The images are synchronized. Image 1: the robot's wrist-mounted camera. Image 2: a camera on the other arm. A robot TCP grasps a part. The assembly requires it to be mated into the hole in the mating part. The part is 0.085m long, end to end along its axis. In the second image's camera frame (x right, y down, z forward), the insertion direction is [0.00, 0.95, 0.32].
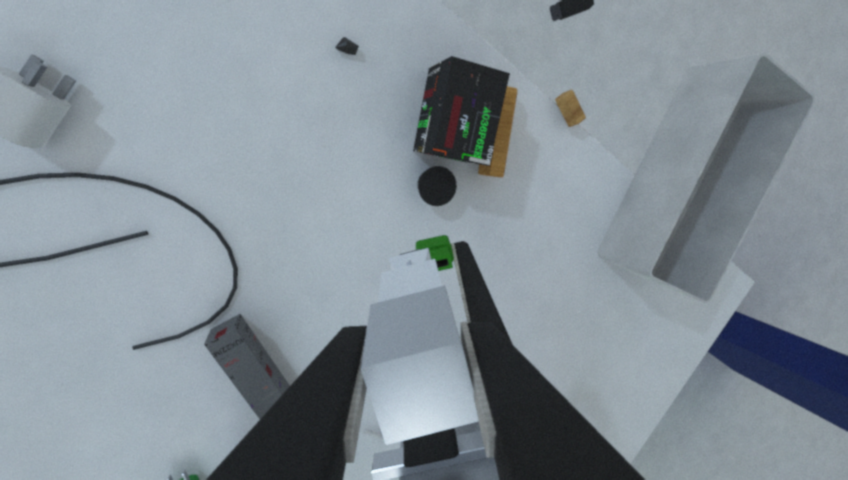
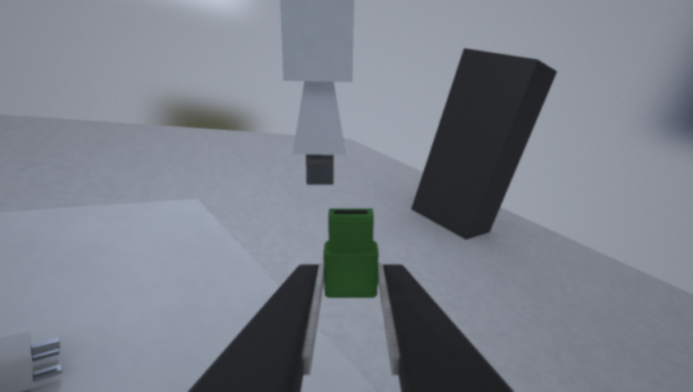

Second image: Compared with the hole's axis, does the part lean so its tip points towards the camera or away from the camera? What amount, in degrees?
away, 1 deg
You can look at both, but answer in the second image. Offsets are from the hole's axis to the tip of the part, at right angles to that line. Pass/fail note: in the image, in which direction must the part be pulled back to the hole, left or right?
Right
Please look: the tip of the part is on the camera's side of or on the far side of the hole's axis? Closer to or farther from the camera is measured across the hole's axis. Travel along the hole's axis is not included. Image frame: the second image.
far side
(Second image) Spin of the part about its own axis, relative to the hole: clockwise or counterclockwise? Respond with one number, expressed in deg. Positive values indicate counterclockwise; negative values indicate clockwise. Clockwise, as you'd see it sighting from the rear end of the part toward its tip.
+2
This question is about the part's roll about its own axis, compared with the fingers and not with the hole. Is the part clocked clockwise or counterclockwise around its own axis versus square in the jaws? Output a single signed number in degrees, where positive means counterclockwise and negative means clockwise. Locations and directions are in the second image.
+13
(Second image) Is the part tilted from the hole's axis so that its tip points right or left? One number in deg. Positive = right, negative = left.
-1
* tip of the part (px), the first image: (409, 253)
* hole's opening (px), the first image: (436, 264)
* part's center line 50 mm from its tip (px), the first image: (415, 312)
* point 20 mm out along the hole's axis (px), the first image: (440, 283)
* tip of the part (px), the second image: (320, 184)
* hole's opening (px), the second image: (350, 212)
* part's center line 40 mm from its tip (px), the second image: (318, 29)
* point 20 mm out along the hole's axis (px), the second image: (350, 137)
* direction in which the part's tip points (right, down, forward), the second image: [-0.02, 0.94, 0.33]
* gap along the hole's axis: 5.3 mm
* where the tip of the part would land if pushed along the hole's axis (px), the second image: (320, 201)
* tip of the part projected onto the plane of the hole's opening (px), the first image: (409, 249)
